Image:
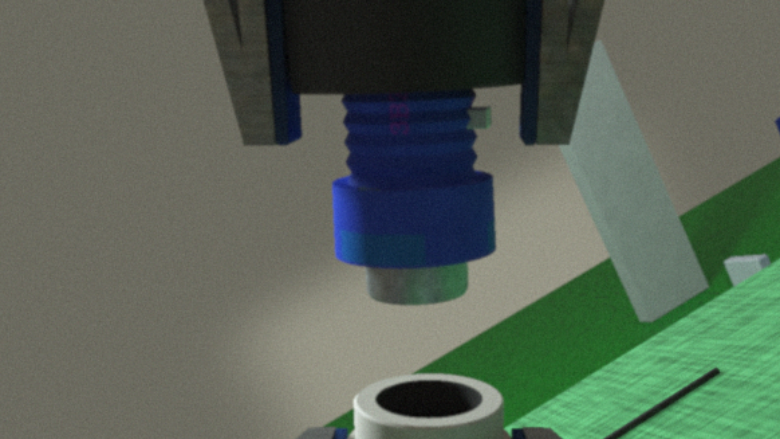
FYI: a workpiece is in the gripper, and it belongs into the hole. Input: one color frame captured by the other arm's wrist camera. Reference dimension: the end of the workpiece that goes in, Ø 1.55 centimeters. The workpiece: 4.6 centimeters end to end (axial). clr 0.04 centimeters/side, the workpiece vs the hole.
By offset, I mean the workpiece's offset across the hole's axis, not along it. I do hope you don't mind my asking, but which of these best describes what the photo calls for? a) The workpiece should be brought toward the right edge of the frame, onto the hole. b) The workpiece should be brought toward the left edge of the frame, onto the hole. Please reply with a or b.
a

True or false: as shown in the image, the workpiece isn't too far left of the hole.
False

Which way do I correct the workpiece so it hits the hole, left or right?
right

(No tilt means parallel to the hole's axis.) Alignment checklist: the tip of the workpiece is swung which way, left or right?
right
